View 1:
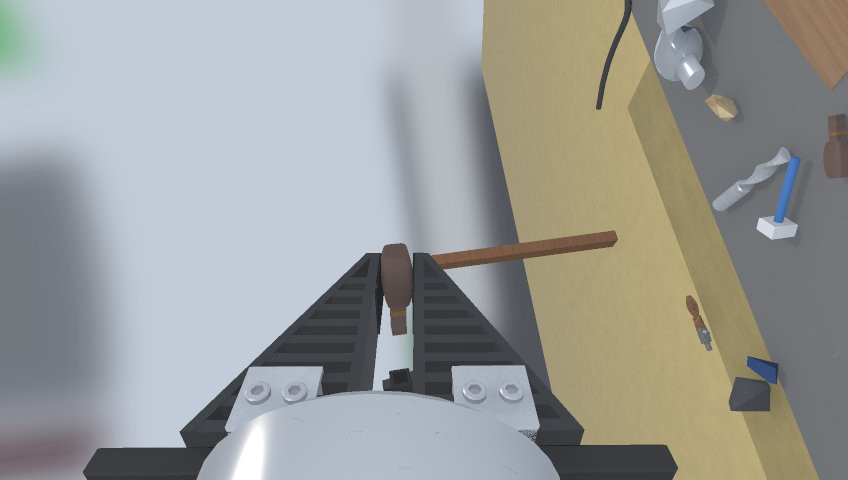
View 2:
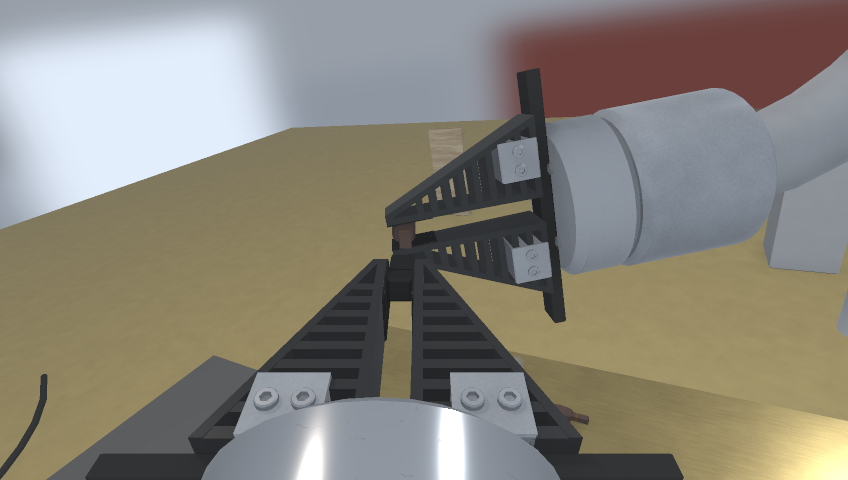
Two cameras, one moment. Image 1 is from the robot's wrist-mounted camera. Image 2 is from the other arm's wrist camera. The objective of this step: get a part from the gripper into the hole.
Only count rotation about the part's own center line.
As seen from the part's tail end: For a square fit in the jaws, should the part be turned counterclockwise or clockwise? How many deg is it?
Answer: clockwise, 11 degrees
